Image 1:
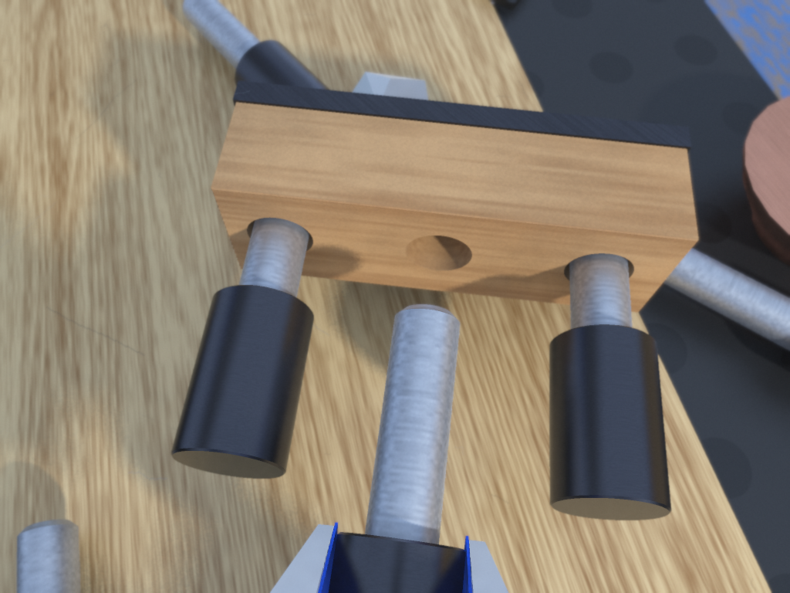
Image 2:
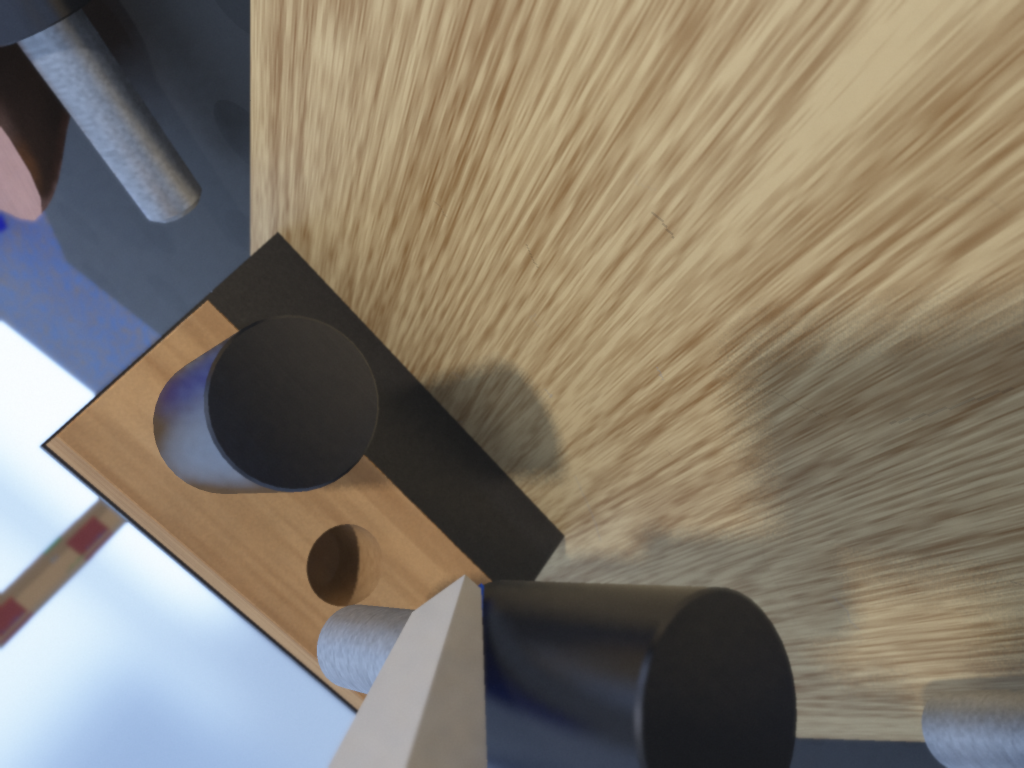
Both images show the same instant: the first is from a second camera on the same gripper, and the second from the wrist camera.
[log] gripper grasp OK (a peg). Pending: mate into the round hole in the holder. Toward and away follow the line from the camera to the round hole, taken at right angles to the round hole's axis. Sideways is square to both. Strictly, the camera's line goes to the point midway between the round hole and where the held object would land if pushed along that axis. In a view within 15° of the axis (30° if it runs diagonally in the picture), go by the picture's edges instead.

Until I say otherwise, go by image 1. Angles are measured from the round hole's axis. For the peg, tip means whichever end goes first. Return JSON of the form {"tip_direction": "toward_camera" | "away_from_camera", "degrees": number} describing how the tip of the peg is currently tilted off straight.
{"tip_direction": "toward_camera", "degrees": 5}

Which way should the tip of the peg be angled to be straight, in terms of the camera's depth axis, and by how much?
Away from the camera, 5°

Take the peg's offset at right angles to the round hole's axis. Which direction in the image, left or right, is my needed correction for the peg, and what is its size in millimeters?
Right, 1 mm

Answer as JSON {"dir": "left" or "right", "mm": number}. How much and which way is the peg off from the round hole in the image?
{"dir": "left", "mm": 1}

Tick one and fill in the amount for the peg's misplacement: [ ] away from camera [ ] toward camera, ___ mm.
Toward camera, 17 mm

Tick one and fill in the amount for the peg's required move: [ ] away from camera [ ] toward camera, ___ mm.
Away from camera, 17 mm

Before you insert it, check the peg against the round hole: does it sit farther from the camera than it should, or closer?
Closer
